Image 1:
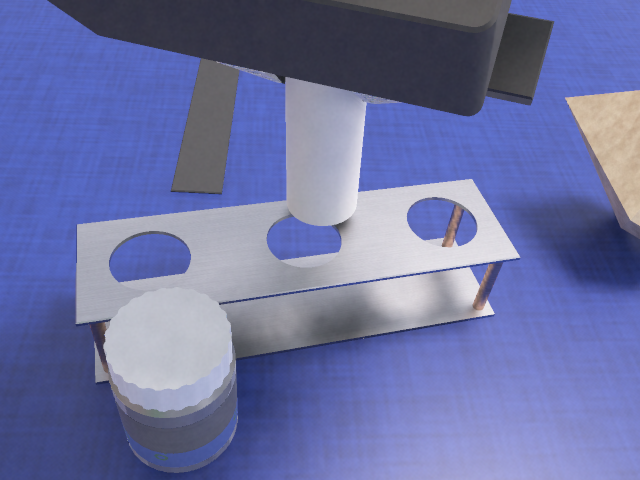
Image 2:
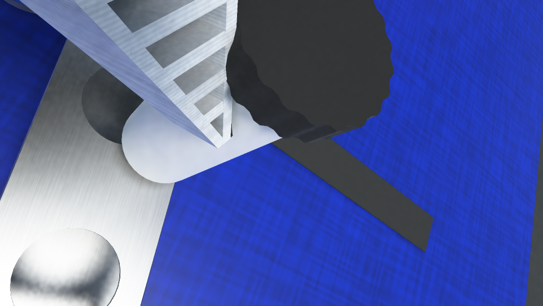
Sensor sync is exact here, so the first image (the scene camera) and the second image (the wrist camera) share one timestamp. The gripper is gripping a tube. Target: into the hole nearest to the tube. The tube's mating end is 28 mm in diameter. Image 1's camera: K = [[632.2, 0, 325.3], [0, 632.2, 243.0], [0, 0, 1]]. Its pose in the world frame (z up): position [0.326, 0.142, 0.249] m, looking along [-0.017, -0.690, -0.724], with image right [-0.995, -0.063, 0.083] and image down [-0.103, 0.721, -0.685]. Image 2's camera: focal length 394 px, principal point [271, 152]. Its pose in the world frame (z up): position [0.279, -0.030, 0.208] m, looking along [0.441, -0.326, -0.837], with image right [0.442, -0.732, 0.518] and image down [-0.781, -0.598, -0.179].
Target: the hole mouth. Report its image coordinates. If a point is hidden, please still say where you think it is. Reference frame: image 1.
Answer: [304, 239]
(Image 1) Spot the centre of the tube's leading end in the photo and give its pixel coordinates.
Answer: [321, 203]
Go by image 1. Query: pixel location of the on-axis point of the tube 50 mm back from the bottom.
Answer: [326, 95]
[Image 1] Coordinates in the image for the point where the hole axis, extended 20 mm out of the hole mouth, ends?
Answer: [307, 201]
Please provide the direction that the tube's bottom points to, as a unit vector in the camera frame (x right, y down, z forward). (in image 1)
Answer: [-0.04, 0.70, 0.71]
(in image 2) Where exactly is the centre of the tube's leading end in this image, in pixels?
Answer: [163, 143]
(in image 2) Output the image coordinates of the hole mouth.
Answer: [128, 103]
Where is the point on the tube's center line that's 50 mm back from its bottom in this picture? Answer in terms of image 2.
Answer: [232, 94]
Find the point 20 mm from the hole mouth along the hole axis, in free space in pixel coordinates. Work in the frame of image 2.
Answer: [142, 84]
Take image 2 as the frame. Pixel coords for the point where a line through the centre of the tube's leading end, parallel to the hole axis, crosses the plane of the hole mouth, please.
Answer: [160, 145]
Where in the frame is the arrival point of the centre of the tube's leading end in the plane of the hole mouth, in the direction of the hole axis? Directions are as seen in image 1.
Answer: [320, 210]
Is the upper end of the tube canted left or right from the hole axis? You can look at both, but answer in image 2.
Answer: right
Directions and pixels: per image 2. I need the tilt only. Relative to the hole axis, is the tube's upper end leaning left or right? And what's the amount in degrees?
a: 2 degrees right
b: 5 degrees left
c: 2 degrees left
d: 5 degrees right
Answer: a
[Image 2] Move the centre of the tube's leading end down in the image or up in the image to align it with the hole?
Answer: up
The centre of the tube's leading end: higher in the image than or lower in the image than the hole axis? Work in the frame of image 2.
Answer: lower
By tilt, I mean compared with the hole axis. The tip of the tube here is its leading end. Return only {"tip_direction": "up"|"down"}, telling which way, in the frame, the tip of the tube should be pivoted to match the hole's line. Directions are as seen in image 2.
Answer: {"tip_direction": "up"}
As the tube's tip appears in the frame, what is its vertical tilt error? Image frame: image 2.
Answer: Tip tilted down
